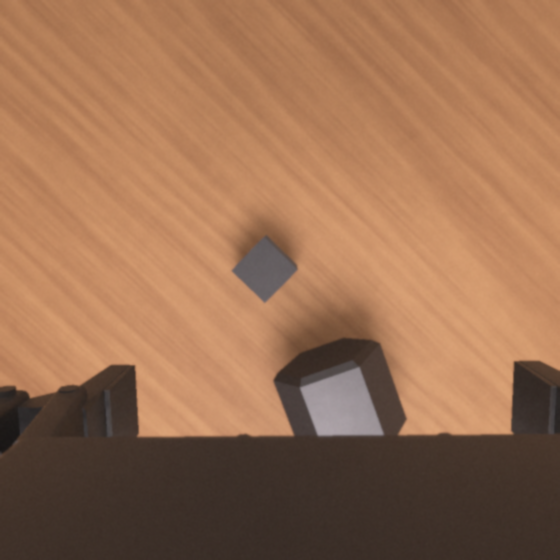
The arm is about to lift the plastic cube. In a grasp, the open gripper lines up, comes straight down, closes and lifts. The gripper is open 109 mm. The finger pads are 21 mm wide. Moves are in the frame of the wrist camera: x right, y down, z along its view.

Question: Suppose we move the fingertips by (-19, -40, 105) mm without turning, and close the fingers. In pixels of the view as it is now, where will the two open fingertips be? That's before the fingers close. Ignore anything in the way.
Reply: (156, 270) and (377, 267)

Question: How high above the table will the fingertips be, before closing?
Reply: 16 mm

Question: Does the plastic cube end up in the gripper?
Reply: Yes.
